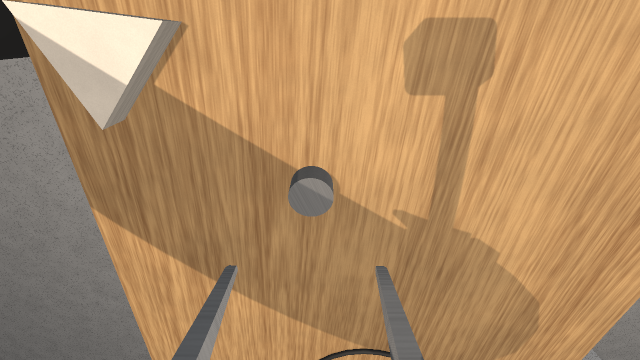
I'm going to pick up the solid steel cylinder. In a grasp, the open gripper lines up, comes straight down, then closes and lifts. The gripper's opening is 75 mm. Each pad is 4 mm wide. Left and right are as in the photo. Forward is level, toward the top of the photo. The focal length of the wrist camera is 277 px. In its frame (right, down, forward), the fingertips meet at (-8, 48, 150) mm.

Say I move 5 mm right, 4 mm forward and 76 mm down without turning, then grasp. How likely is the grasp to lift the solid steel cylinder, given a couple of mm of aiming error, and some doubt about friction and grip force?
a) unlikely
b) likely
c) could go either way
b
